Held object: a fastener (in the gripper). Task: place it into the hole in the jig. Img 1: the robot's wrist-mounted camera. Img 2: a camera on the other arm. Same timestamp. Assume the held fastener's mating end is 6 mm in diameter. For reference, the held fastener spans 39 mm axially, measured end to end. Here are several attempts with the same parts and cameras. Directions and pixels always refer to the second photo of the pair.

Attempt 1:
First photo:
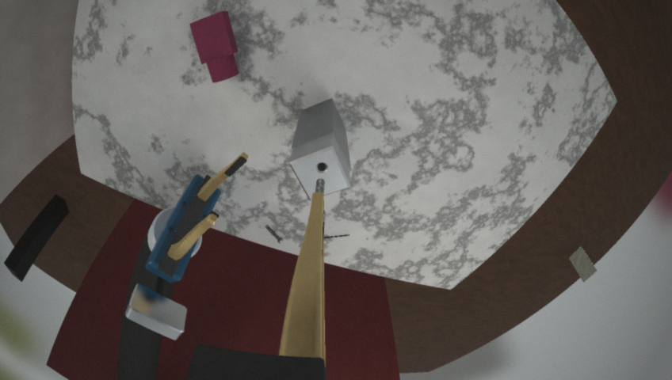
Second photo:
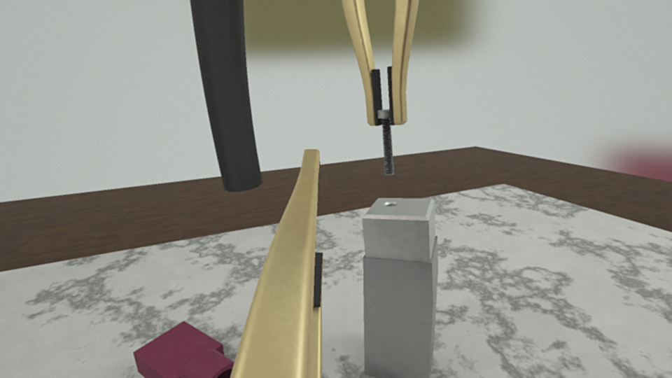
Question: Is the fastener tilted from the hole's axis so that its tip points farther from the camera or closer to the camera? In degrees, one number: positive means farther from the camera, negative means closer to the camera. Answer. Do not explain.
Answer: 0
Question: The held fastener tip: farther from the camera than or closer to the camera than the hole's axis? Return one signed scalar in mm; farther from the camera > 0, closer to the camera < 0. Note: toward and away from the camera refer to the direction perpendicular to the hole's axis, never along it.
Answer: 0.0
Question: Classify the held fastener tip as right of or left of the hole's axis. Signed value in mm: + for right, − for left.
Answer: 0.0
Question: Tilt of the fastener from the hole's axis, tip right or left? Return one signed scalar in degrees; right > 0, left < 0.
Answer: 0

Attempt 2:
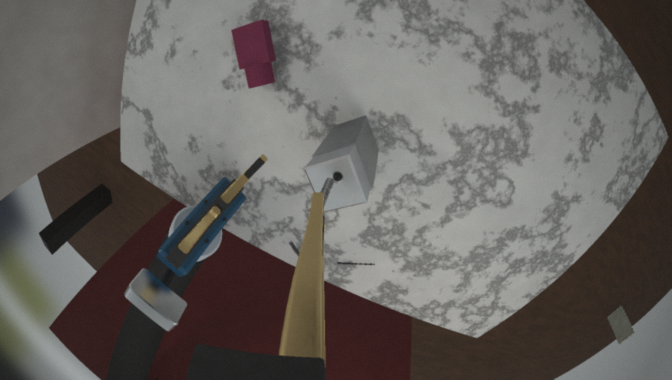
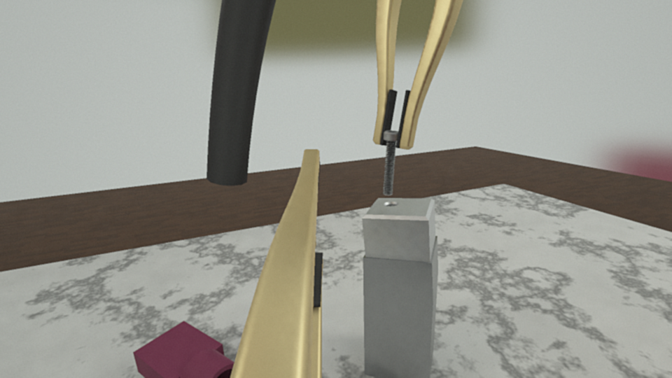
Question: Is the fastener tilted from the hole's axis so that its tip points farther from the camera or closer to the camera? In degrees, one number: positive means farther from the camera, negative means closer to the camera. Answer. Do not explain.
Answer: 5
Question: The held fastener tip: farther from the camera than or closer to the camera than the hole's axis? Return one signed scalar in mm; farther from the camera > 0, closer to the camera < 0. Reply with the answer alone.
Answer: -2.5
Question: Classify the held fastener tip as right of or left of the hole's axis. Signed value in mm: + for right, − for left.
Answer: -1.9
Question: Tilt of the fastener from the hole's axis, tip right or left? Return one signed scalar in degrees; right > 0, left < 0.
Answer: -7
